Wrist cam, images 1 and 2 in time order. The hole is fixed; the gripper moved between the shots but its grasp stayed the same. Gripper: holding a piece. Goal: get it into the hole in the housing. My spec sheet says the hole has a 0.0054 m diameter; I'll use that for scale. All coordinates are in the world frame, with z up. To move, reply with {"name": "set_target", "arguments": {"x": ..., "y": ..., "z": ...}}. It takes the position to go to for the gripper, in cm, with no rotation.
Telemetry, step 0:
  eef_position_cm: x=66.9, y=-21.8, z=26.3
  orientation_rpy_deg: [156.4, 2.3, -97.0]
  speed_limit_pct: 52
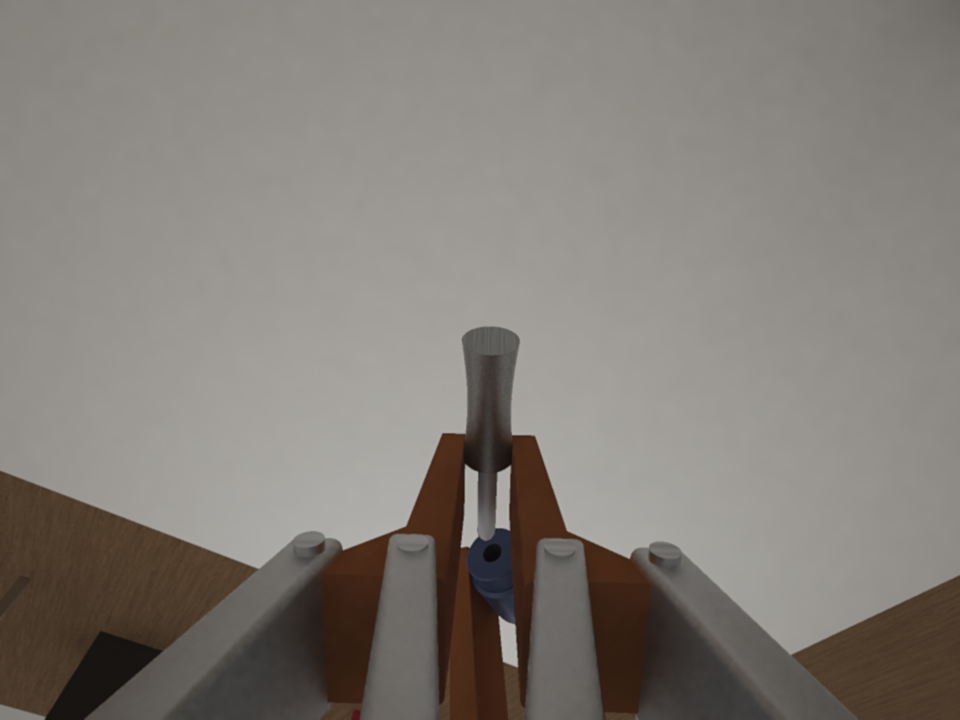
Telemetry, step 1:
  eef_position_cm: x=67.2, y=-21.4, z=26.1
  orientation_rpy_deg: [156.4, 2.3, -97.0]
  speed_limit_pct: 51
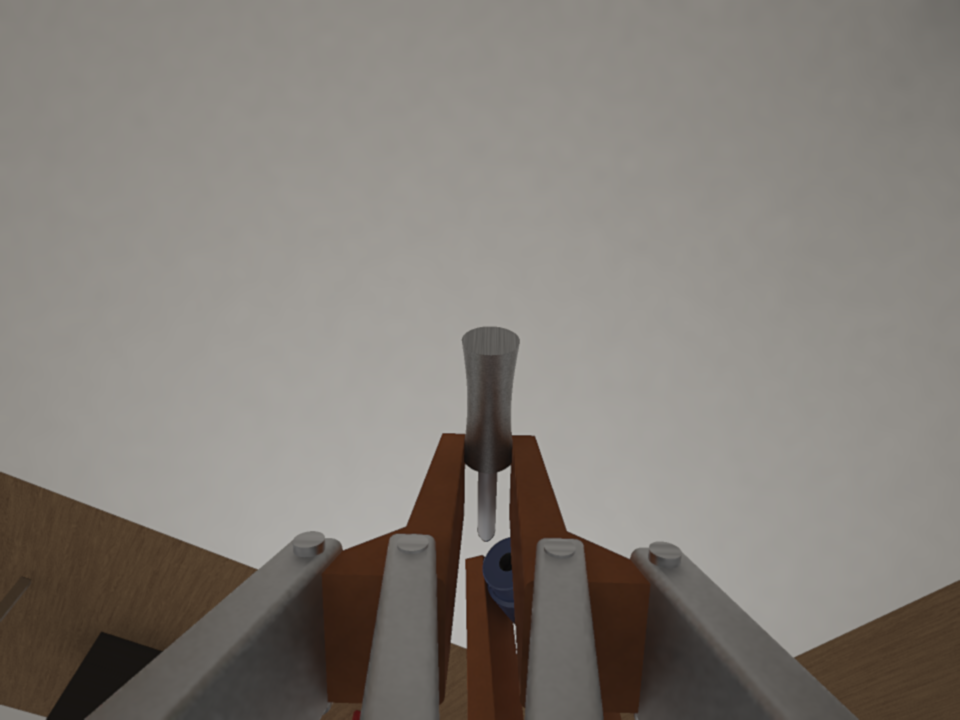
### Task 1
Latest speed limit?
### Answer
51%
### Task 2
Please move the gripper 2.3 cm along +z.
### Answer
{"name": "set_target", "arguments": {"x": 67.2, "y": -21.4, "z": 28.4}}
